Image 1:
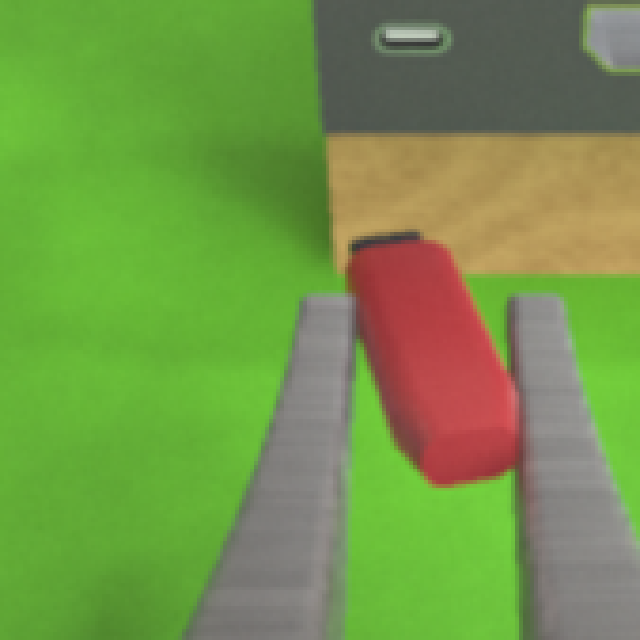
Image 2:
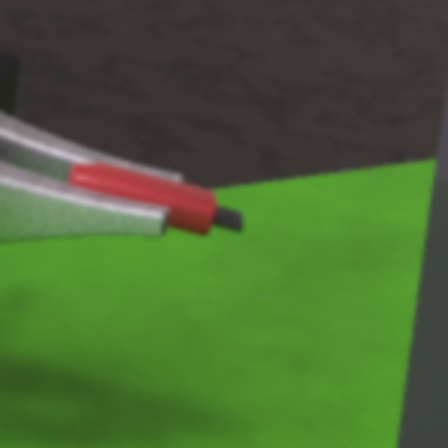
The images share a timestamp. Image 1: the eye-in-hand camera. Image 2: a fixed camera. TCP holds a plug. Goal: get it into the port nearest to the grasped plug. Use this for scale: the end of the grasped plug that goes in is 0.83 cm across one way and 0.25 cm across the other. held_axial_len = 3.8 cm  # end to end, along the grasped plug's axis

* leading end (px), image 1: (385, 242)
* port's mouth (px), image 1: (411, 39)
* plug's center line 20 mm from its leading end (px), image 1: (424, 342)
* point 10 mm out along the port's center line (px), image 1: (411, 83)
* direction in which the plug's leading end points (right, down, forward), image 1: [-0.22, -0.56, 0.80]
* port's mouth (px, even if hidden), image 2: (425, 254)
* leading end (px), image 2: (241, 222)
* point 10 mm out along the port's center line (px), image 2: (380, 248)
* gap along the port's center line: 40.9 mm
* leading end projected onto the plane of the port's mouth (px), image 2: (427, 246)
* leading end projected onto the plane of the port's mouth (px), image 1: (393, 32)

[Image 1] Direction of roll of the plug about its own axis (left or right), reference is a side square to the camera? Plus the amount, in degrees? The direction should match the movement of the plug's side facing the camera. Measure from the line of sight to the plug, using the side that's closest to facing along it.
16 degrees right

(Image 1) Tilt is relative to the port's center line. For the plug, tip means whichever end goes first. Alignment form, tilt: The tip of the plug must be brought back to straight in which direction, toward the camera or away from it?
The tip must be brought back 13° toward the camera.

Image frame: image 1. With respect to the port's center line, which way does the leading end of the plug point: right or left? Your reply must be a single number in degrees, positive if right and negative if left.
-12

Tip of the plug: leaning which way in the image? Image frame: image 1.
Left
